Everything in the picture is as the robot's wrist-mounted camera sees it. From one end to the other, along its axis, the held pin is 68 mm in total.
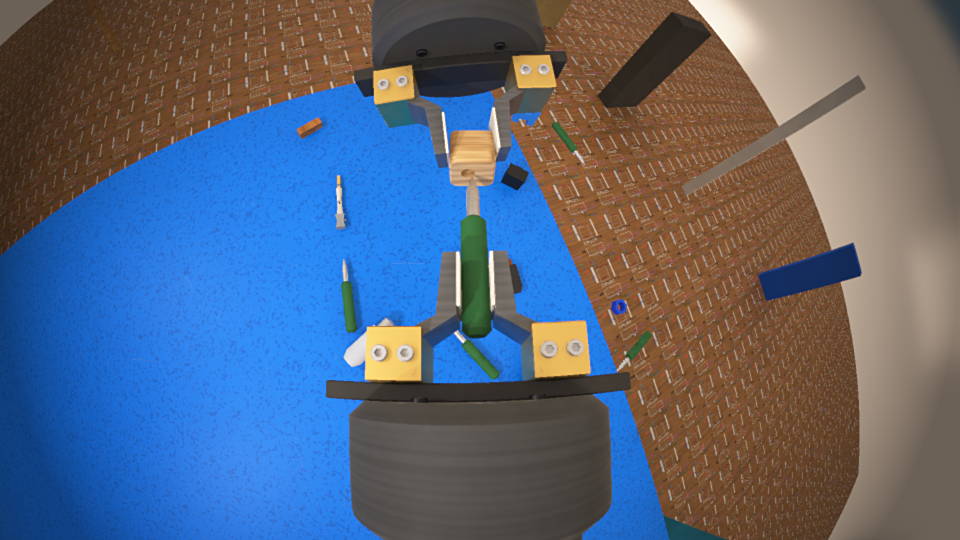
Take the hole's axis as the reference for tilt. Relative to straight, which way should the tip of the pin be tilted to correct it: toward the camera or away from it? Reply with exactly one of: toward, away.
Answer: toward
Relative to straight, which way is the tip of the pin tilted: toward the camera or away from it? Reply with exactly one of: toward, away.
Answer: away
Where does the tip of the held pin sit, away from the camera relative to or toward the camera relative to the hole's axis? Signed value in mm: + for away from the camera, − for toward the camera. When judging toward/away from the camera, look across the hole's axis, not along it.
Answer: 0
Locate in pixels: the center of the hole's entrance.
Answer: (467, 173)
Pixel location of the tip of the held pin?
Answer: (471, 176)
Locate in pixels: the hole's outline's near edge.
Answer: (467, 169)
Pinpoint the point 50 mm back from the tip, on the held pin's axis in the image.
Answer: (475, 286)
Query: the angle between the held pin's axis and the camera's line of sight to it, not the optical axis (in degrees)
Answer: 50 degrees
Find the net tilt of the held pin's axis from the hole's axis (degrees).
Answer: 4 degrees
